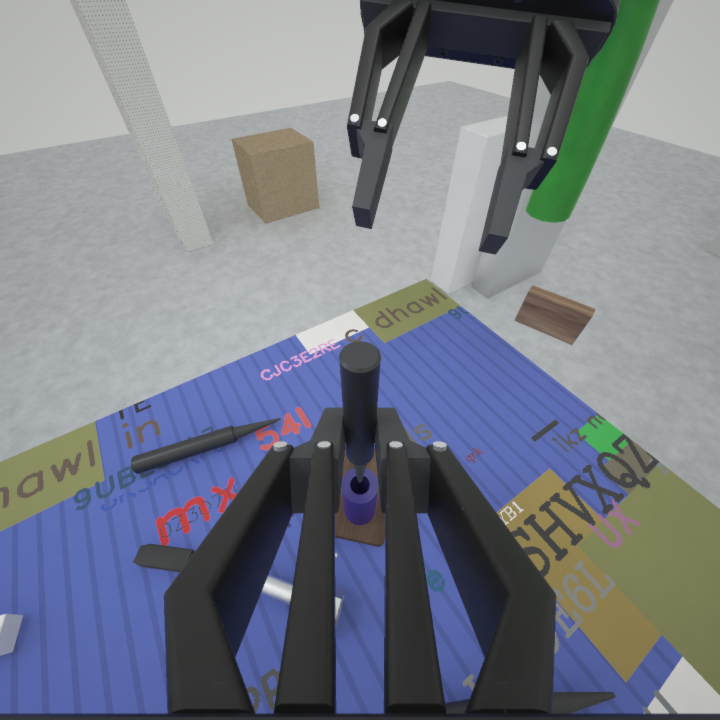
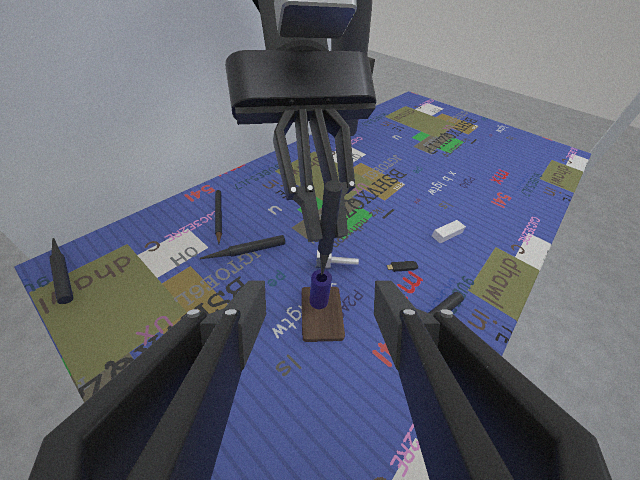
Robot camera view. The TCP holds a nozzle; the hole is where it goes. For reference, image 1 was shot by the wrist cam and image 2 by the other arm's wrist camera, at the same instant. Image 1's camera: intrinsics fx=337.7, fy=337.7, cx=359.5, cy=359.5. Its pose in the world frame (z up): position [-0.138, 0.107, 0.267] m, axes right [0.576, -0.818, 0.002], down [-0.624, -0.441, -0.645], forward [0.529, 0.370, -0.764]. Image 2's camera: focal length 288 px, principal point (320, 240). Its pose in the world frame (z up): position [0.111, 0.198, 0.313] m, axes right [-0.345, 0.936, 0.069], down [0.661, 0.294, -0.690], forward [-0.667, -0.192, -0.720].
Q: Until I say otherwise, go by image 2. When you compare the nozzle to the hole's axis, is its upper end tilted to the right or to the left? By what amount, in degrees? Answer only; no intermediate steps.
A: 0°
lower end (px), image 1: (360, 480)
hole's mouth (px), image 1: (359, 484)
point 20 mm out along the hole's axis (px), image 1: (360, 472)
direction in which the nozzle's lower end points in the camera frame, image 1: [0.00, 0.65, 0.76]
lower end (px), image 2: (322, 274)
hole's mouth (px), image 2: (321, 277)
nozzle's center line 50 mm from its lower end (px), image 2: (326, 242)
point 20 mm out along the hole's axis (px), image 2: (323, 266)
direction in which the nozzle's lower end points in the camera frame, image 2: [-0.07, 0.69, 0.72]
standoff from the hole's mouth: 6.3 mm
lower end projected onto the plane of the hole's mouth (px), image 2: (321, 277)
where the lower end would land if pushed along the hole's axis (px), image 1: (359, 484)
